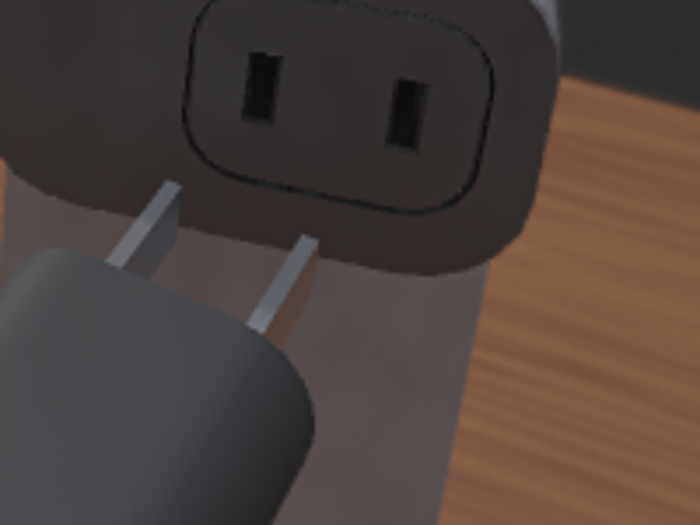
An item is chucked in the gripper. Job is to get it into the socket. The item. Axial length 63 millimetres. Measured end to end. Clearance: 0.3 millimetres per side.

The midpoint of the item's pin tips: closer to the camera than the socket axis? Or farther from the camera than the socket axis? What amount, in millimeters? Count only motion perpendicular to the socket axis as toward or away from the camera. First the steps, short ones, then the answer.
Tip at (239, 235), socket at (333, 102)
Gap along the axis ≈ 8.4 mm
Pushed straight in, it lands at (248, 178)
Its miss has a component of 90.3 px farther from the camera
Scale that way ≈ 9.07 px/mm
Offset = 90.3 / 9.07 = 10.0 mm
=> farther, 10.0 mm
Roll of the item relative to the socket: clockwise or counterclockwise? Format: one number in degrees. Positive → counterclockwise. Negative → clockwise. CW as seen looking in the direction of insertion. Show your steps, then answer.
Across its tip, its midline runs from (165, 205) to (316, 267)
Matched to the socket, that would run from (165, 205) to (316, 267)
So it's rolled about 0°
=> 0
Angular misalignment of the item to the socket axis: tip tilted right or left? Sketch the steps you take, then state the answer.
Tip at (239, 235)
30 mm back along its center line: (89, 459)
If it were straight, that would be at (198, 492)
The difference has a component of 113.8 px left
At about 13.7 px/mm, that's 113.8 / 13.7 = 8.3 mm
Its rear end leans asin(8.3 / 30) = 16° that way, so its tip points right
=> right
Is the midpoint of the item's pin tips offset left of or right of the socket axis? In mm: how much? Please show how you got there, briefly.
Tip at (239, 235), socket at (333, 102)
Gap along the axis ≈ 8.4 mm
Pushed straight in, it lands at (248, 178)
Its miss has a component of 74.3 px left
Scale that way ≈ 11.34 px/mm
Offset = 74.3 / 11.34 = 6.6 mm
=> left, 6.6 mm
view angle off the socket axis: 34°
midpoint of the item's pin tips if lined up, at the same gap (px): (327, 158)
